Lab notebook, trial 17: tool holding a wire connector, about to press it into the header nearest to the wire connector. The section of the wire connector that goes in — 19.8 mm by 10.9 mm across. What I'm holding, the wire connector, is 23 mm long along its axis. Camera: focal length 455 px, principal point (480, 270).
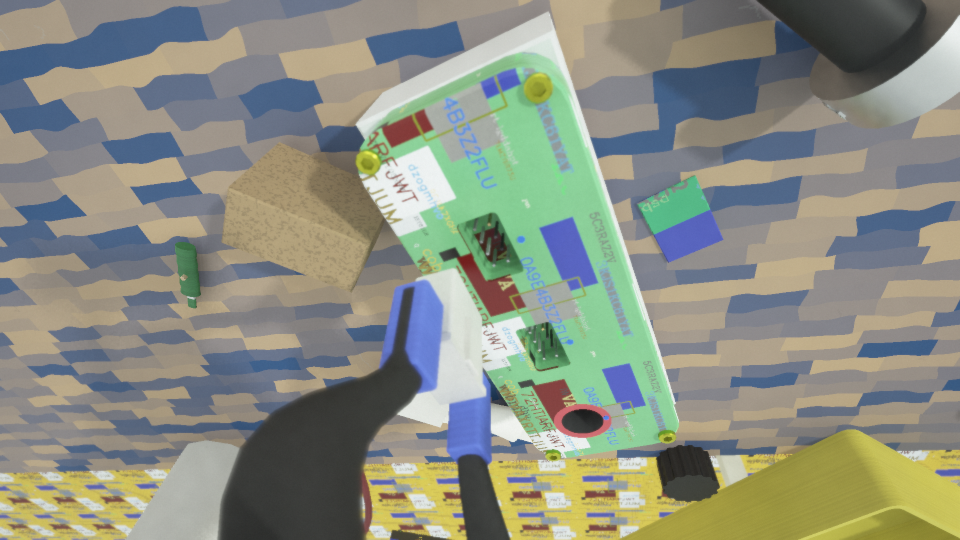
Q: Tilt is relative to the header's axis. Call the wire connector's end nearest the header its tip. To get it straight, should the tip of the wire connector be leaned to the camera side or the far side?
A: Lean it 3° to the far side.
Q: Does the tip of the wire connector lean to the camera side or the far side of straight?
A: It leans to the camera side, by 3°.
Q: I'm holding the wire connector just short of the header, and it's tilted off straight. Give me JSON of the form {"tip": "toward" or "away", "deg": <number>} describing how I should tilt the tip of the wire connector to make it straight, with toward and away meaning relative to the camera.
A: {"tip": "away", "deg": 3}
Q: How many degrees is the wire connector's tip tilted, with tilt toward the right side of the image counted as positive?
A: -5°
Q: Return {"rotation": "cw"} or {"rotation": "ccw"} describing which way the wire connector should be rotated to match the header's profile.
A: {"rotation": "ccw"}
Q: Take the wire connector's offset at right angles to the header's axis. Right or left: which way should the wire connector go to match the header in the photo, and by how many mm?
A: Right, 8 mm
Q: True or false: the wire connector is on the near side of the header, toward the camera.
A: False
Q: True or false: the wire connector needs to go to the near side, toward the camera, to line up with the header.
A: True
